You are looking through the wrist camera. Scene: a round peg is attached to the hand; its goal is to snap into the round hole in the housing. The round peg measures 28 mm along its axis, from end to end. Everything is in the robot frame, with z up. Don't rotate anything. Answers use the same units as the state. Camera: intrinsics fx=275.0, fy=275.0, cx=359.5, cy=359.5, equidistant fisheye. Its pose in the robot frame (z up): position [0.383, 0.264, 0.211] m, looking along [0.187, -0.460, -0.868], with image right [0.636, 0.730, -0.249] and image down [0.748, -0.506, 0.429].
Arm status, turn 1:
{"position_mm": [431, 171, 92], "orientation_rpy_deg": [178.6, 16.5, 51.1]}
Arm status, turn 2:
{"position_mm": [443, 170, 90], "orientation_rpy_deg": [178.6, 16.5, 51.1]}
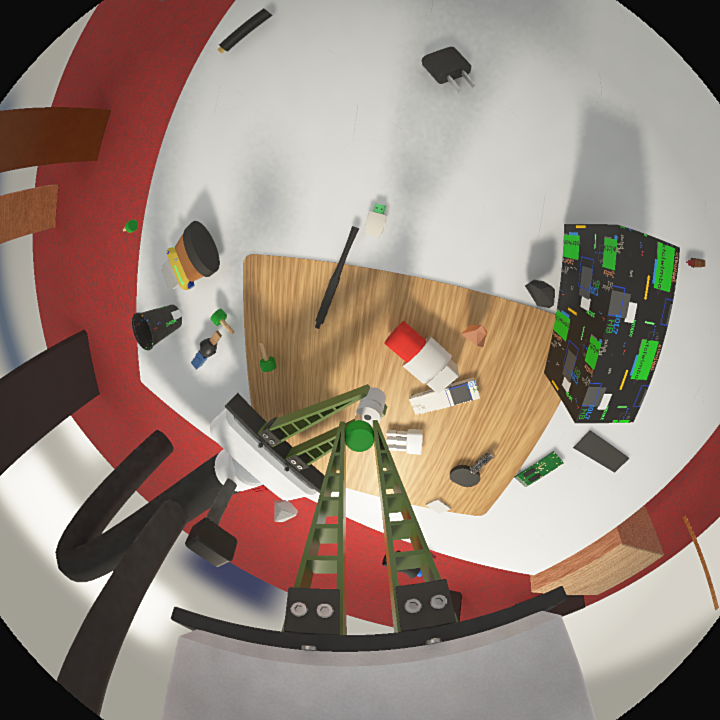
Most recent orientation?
[178.6, 16.5, 51.1]
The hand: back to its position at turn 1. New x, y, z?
[431, 171, 92]
